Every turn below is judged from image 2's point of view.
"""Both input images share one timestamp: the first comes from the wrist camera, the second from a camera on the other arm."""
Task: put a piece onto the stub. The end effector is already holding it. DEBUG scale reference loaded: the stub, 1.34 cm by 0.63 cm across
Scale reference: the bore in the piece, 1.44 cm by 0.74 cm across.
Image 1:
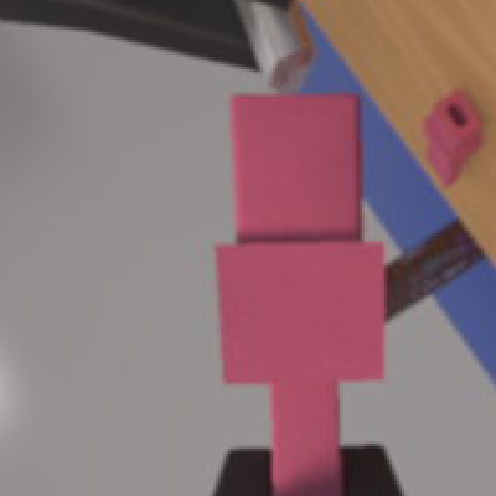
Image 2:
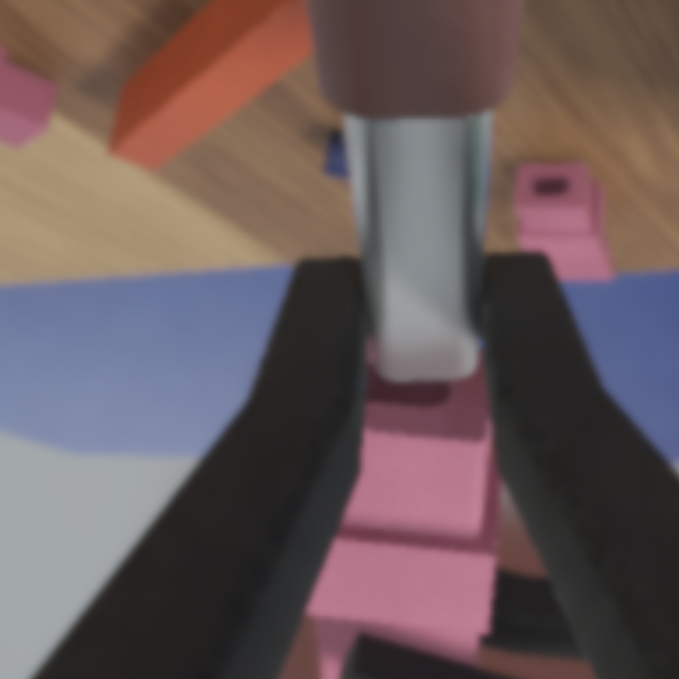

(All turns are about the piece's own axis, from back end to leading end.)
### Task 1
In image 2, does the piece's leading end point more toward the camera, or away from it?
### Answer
Toward
